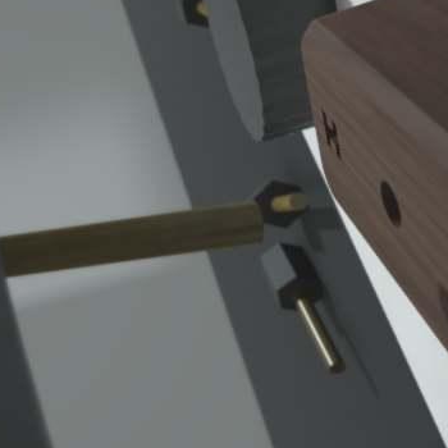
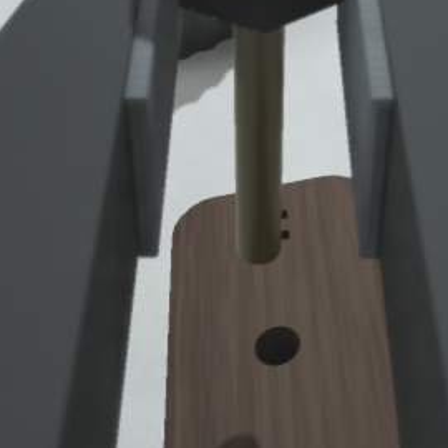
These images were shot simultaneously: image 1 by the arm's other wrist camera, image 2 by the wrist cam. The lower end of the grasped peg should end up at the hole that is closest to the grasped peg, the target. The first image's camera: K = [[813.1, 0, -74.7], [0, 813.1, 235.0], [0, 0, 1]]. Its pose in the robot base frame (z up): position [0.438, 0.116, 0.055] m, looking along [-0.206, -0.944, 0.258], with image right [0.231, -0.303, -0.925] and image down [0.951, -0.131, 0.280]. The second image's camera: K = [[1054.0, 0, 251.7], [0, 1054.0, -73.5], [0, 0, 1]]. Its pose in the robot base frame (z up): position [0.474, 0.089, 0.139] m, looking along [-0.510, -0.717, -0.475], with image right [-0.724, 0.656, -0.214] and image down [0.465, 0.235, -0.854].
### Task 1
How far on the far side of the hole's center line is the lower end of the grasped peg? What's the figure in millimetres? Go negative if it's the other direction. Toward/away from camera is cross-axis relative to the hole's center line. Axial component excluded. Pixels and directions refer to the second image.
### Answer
3

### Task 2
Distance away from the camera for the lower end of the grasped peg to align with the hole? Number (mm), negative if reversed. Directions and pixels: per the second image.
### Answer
-3

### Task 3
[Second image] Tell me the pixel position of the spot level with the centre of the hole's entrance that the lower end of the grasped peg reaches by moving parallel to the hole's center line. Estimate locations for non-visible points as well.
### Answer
(282, 327)

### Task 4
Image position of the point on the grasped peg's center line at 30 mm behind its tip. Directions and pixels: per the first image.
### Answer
(22, 254)

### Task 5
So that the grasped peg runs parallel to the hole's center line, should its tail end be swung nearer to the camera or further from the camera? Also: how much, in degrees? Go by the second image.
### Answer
Further, 6°

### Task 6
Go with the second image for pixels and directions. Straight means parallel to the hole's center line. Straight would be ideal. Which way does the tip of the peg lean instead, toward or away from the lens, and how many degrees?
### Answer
Away from the lens, 6°

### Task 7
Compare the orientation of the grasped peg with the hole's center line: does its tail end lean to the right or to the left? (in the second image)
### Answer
Right

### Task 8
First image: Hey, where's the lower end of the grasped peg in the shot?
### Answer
(256, 222)

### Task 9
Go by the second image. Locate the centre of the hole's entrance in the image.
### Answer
(277, 345)

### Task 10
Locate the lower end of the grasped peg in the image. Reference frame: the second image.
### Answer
(258, 246)

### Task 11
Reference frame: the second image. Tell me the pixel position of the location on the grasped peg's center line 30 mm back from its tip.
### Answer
(259, 59)

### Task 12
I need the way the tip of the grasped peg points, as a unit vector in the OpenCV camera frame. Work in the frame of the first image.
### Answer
[0.99, -0.14, -0.10]

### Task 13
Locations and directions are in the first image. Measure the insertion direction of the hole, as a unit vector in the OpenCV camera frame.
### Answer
[0.92, -0.28, -0.26]

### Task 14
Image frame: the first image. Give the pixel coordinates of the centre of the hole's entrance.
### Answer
(390, 204)

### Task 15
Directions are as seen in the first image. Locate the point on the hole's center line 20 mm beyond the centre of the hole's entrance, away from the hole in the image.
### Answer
(222, 250)

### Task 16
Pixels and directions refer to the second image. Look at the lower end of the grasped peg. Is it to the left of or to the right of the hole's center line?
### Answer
Right

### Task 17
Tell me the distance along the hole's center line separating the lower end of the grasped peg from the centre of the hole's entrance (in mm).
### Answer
15 mm

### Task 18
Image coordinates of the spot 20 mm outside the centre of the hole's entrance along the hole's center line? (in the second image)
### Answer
(243, 234)

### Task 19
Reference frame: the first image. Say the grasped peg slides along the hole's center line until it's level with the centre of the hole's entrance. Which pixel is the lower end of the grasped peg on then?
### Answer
(380, 187)
